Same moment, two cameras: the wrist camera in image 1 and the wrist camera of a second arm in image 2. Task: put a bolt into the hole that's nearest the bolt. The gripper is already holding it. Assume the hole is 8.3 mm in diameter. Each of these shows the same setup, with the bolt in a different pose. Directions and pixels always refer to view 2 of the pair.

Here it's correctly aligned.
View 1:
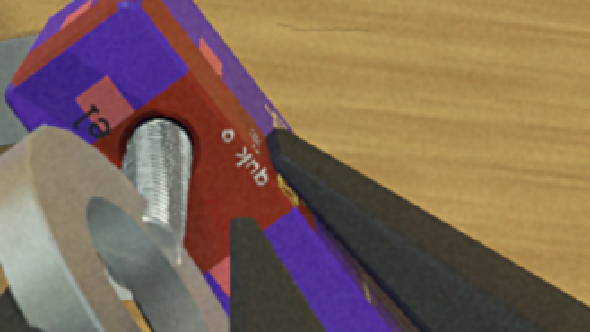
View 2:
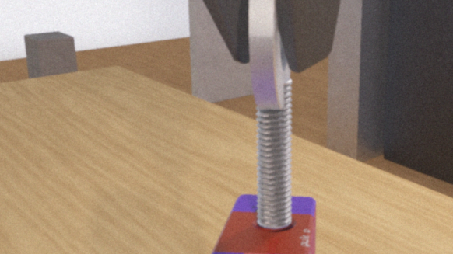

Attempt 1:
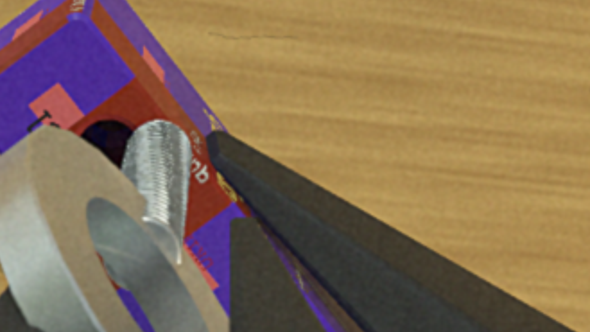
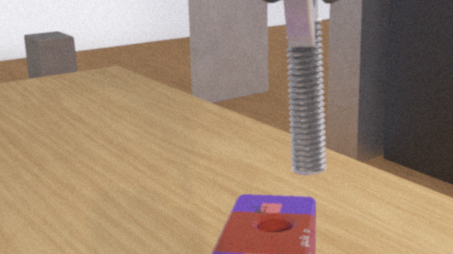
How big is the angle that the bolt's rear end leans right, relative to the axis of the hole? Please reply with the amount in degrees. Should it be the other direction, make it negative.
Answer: -2
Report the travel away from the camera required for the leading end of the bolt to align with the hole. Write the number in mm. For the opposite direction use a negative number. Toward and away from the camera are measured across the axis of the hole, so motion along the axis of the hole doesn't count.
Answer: 1.5
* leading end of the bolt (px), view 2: (308, 169)
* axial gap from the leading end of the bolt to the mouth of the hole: 13.5 mm

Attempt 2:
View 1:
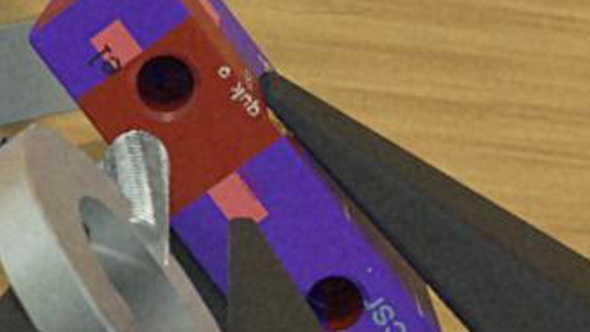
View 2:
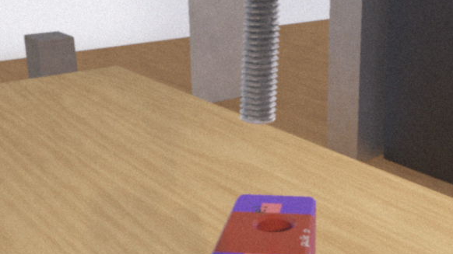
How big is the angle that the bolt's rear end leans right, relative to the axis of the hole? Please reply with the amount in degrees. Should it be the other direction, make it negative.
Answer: 3
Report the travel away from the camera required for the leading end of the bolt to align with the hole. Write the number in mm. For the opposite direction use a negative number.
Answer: 0.7
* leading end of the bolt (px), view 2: (257, 119)
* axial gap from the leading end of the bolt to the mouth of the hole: 25.0 mm

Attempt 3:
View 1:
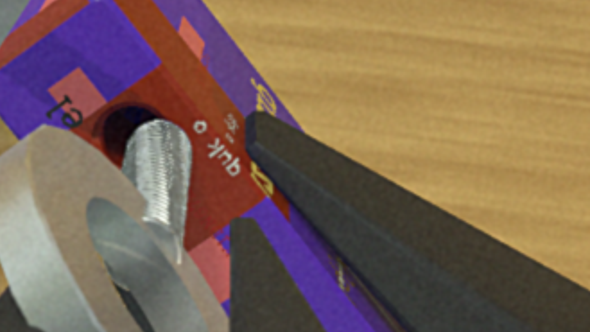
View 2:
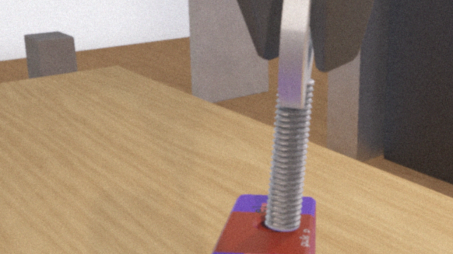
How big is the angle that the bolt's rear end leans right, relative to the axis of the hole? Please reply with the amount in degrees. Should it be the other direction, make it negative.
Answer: 5
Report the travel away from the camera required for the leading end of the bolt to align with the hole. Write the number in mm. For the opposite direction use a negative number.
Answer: 3.0
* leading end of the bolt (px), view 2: (282, 224)
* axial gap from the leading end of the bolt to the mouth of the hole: 0.9 mm
